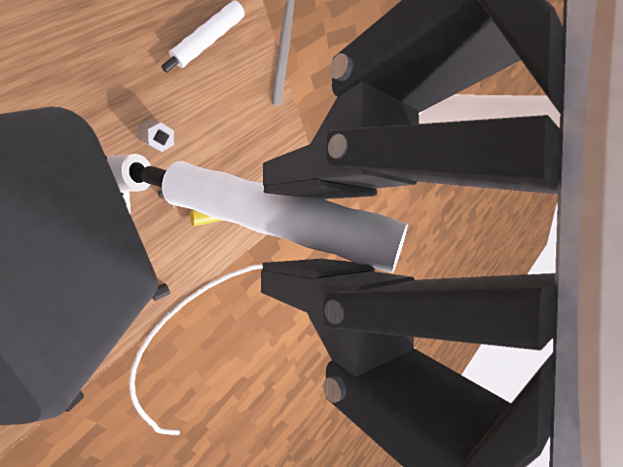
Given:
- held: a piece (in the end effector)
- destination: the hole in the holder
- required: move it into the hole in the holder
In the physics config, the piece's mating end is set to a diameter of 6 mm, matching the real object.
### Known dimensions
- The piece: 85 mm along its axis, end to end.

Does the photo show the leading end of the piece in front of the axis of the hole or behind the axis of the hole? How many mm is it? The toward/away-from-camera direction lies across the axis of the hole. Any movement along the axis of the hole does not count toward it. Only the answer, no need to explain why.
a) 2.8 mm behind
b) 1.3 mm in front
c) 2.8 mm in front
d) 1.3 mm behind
b
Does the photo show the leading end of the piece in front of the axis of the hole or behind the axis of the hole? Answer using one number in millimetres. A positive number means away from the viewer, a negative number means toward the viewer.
-1.3
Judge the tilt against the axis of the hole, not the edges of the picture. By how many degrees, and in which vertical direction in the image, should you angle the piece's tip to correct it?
15.3° down
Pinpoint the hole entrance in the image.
(138, 172)
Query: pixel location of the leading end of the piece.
(148, 174)
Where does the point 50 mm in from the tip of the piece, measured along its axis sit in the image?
(280, 213)
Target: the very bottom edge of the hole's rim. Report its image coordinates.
(139, 182)
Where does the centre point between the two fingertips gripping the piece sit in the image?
(294, 228)
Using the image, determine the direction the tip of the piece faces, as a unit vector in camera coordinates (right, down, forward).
[-0.91, -0.28, 0.30]
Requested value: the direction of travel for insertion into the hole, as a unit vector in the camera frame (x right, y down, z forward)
[-0.92, -0.02, 0.38]
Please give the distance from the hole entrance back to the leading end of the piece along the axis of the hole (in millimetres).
6.1 mm
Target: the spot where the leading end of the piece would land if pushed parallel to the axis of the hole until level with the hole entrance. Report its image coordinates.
(135, 175)
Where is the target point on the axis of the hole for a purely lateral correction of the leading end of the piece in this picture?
(151, 171)
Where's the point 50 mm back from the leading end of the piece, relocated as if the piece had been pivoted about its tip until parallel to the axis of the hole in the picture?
(281, 166)
